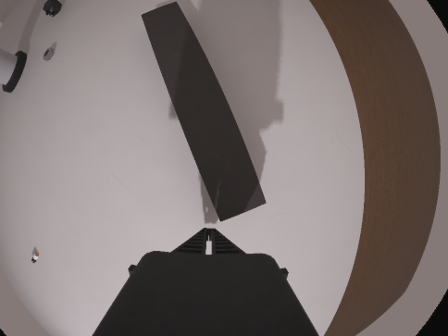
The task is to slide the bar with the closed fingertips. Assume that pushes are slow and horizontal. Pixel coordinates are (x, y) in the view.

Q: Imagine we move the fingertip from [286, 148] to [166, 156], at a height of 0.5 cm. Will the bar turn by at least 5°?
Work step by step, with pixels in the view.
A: In the view, it goes mostly left.
The center of mass is at [194, 91].
The push's line passes below the center of mass.
Pushing left, below the center of mass, turns it clockwise.
Answer: Yes.
